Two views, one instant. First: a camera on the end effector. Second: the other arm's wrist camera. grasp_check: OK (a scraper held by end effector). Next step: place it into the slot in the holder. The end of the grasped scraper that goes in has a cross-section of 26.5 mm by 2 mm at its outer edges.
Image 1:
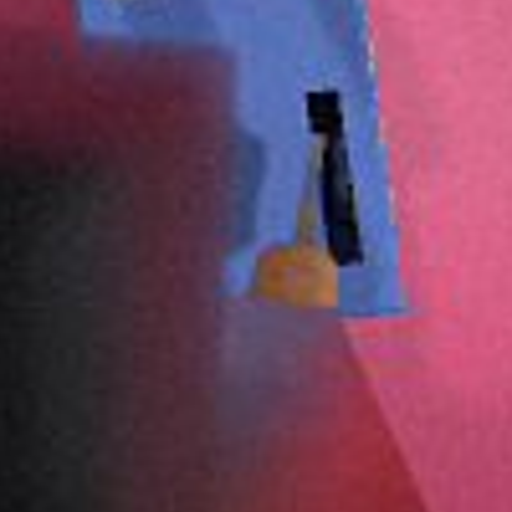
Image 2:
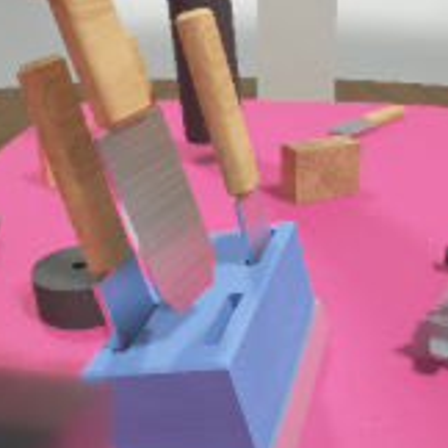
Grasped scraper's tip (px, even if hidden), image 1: (306, 205)
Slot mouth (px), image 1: (334, 179)
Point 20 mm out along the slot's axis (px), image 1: (338, 201)
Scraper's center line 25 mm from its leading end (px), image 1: (300, 243)
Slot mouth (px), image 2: (222, 317)
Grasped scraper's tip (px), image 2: (196, 297)
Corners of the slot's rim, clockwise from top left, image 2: (227, 294), (244, 292), (217, 344), (198, 346)
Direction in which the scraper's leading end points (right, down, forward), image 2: [0.32, 0.85, 0.43]
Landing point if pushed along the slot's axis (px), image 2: (205, 323)
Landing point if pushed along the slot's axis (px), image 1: (306, 195)
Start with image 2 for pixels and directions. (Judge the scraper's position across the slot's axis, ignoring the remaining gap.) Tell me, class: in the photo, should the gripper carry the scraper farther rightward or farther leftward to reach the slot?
It should carry it farther rightward.
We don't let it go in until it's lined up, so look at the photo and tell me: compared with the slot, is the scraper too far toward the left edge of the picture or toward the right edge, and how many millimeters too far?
Toward the left edge, 5 mm
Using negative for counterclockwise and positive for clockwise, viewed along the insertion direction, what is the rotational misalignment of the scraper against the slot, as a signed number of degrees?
+18°
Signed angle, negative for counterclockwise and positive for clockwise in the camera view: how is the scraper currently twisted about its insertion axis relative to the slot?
18°
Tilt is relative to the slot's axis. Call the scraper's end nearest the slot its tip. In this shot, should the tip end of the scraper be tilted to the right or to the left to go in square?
It should be tilted to the left.
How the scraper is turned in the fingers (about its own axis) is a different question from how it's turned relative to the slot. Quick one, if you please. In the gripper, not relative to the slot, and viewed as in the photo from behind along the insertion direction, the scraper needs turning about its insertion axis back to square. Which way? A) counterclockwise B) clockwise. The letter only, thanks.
A
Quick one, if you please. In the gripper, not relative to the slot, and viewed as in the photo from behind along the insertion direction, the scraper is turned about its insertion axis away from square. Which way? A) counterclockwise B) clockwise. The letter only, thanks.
B
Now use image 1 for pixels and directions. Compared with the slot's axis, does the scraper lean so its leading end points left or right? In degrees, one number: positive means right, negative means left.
3
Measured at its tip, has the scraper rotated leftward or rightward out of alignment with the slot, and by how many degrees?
Rightward, 3°
